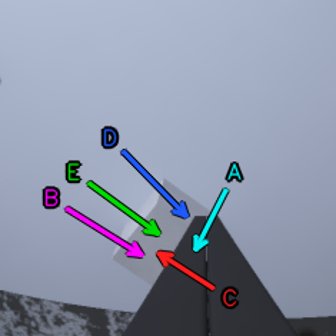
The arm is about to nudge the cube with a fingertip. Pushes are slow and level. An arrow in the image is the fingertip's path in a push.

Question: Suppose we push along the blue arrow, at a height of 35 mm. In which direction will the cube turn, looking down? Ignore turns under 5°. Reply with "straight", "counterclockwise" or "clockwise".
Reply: clockwise
